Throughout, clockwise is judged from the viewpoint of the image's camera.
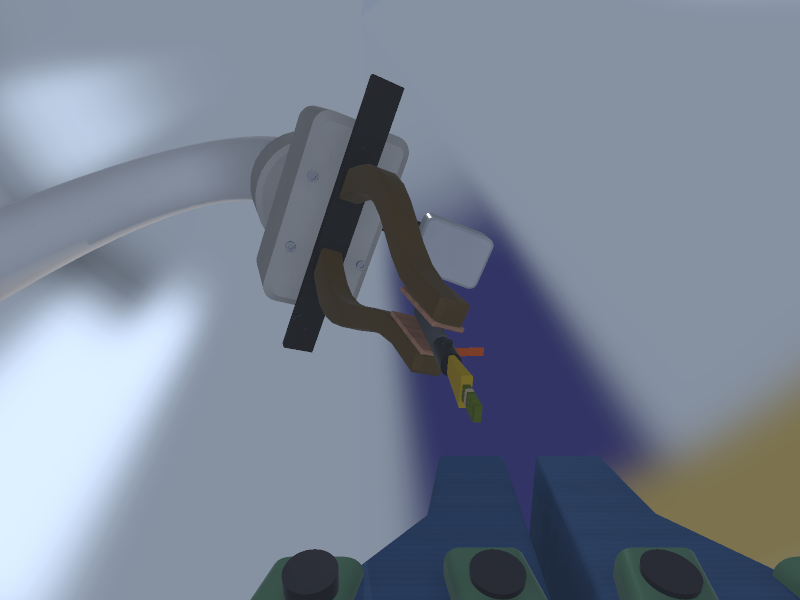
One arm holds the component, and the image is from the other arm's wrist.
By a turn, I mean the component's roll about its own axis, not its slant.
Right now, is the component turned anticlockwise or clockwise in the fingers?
anticlockwise
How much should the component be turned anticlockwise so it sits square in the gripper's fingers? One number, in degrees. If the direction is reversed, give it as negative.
-18
